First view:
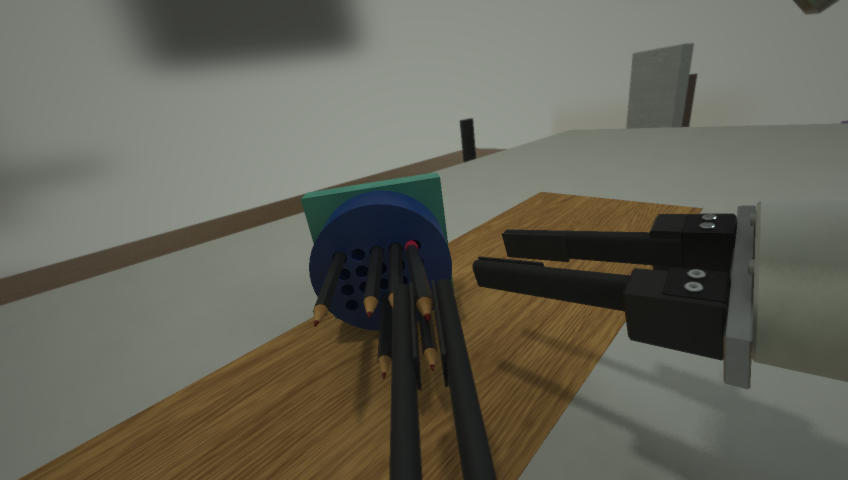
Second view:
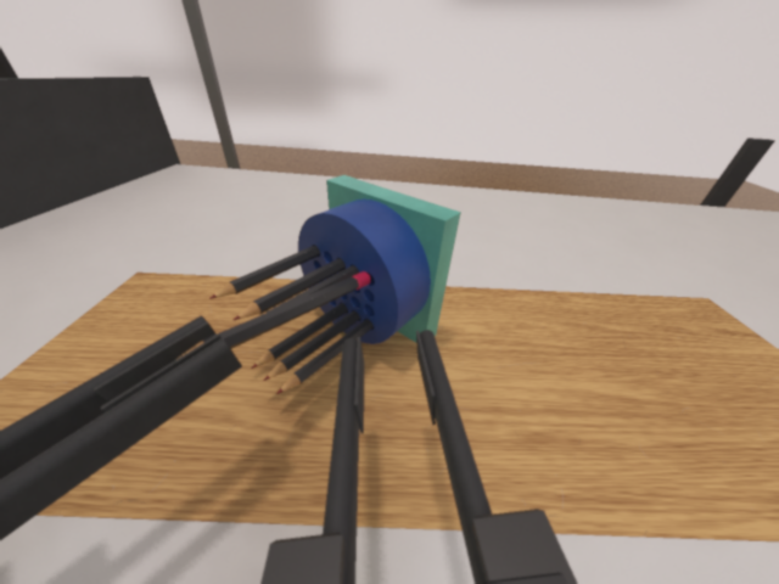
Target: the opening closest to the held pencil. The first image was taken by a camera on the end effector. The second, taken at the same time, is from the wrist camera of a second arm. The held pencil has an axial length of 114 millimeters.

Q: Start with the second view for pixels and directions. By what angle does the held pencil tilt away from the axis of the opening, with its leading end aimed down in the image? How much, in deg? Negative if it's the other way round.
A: +5
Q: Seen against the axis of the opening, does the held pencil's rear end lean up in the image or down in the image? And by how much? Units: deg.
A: up, 5°
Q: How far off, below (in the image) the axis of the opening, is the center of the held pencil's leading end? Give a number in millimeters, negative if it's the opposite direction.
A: -1.9
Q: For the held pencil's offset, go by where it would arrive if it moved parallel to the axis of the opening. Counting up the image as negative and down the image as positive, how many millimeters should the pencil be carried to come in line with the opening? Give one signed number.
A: +1.9 mm
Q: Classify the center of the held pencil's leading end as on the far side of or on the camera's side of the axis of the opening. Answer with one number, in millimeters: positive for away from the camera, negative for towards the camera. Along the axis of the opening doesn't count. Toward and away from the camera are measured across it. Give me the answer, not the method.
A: +1.0
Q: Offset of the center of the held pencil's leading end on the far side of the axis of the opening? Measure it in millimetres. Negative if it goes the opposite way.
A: +1.0
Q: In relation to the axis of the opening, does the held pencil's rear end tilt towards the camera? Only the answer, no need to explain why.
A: yes
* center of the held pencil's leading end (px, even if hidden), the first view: [411, 246]
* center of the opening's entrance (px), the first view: [414, 246]
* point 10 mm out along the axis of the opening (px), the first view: [414, 252]
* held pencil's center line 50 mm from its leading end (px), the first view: [416, 267]
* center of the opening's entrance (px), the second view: [369, 279]
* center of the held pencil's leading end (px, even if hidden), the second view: [366, 277]
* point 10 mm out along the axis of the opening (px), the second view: [358, 286]
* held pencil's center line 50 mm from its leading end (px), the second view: [305, 305]
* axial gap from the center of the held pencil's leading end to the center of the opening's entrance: 0.7 mm
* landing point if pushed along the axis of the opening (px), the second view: [366, 277]
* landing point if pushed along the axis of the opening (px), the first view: [411, 245]
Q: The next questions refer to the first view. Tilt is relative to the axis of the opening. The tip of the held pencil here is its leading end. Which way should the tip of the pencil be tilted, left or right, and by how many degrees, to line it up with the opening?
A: Right, 2 degrees
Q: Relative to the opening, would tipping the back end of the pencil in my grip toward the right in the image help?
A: No
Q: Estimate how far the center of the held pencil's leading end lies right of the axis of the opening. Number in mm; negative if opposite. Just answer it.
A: -2.1
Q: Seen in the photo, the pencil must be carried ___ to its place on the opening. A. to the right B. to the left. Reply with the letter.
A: A
